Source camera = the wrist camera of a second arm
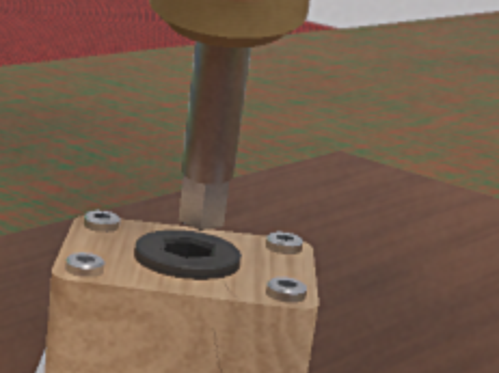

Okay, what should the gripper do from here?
Tilt the held hex driver's top 13 deg to the far side, pivoting on its tip. Move the held hex driver 1.8 mm left and 2.0 mm to the near side. Then guide it straight in.
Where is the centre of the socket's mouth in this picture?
(188, 247)
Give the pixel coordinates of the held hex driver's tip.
(201, 219)
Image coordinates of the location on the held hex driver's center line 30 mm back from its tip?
(220, 66)
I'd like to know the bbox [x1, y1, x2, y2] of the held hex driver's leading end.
[181, 207, 221, 230]
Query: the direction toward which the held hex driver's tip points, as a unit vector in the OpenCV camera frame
[-0.04, 0.82, 0.57]
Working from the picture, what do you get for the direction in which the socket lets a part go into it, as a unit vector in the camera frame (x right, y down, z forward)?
[-0.07, 0.93, 0.36]
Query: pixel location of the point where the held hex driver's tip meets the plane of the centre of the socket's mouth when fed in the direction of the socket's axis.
(198, 244)
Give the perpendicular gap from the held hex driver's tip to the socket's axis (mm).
2.7 mm
